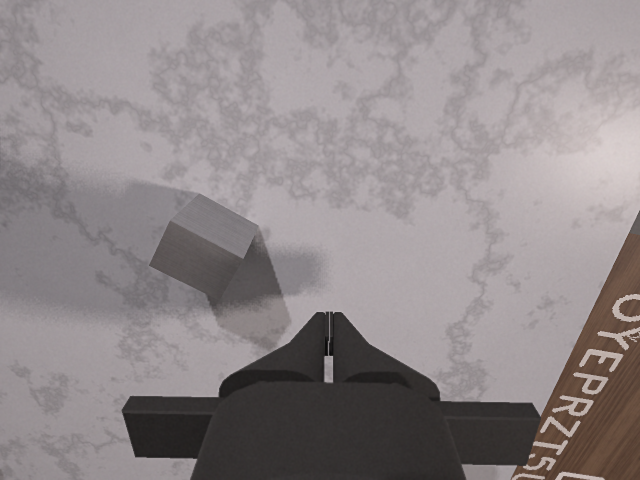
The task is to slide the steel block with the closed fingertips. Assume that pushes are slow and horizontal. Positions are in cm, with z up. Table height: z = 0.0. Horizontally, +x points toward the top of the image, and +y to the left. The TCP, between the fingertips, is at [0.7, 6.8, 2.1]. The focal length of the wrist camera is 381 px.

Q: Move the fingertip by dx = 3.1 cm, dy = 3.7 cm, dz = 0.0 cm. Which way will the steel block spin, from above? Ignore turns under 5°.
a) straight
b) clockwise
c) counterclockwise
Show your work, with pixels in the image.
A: The push goes from [329, 320] to [231, 250].
In the image, it goes mostly left.
The center of mass is at [208, 243]. Projected to the push's height, it's at [204, 250].
The push's line passes above the center of mass.
Pushing left, above the center of mass, turns it counterclockwise.
Answer: c
